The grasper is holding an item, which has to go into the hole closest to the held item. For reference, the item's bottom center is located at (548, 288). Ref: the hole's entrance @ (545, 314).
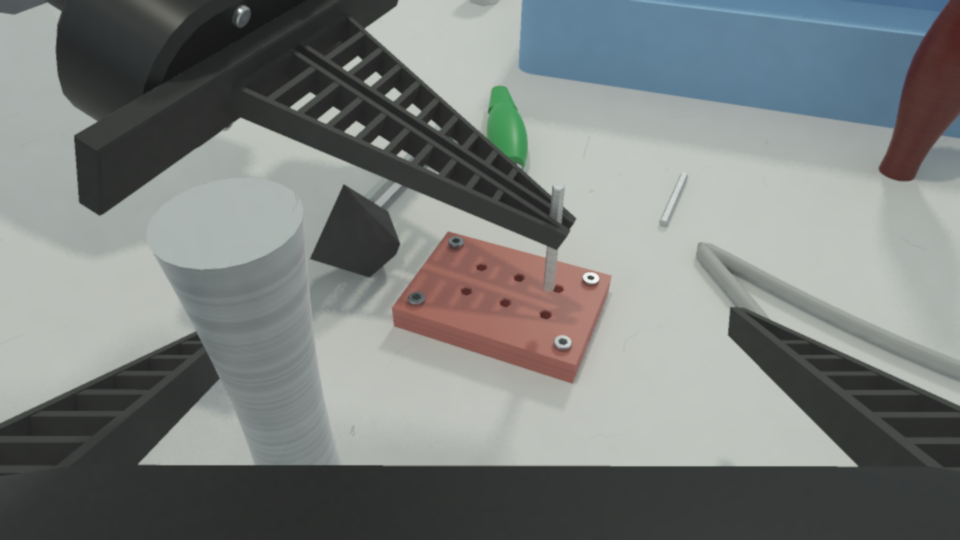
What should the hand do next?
It's lined up and straight, so push it straight in.
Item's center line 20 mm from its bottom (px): (554, 233)
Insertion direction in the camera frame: [-0.01, 0.75, 0.66]
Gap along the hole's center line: 10.4 mm
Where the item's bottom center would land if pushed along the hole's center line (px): (545, 314)
